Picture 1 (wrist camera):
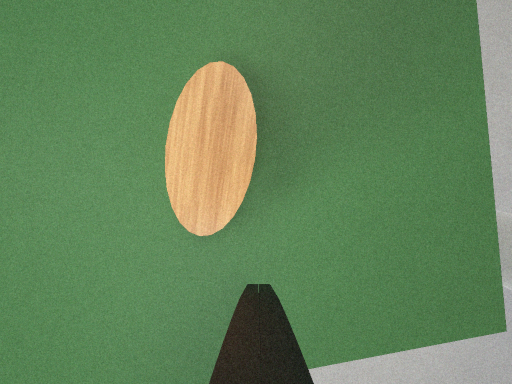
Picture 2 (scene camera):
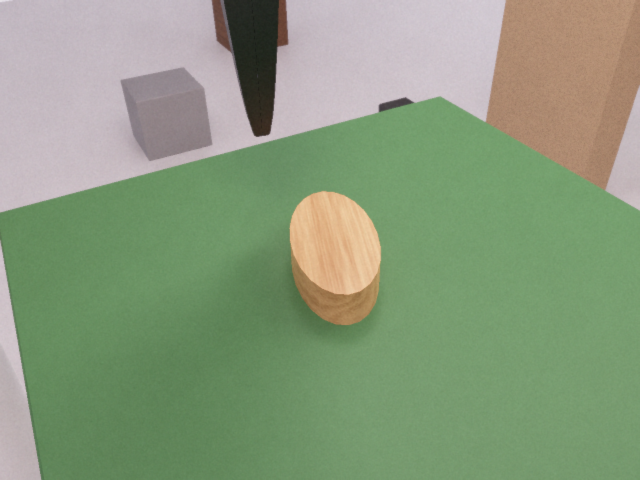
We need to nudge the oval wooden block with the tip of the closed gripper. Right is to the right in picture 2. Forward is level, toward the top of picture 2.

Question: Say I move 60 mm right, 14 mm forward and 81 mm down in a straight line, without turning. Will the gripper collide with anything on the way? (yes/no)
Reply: no
